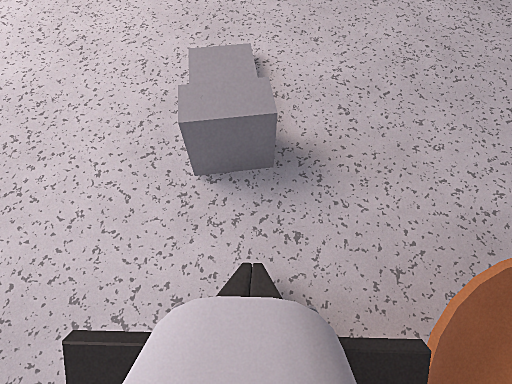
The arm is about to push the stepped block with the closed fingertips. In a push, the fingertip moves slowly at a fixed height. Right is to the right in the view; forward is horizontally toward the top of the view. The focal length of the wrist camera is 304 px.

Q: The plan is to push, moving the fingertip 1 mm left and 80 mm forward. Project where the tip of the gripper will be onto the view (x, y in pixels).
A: [252, 143]

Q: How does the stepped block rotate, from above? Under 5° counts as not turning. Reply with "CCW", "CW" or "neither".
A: CCW

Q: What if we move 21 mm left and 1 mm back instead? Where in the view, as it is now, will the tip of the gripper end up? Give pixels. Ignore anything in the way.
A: [208, 272]

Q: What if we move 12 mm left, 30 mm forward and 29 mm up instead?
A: [224, 185]

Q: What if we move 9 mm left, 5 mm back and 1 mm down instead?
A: [233, 282]

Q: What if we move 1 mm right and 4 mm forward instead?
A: [254, 261]

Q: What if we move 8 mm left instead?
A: [235, 271]
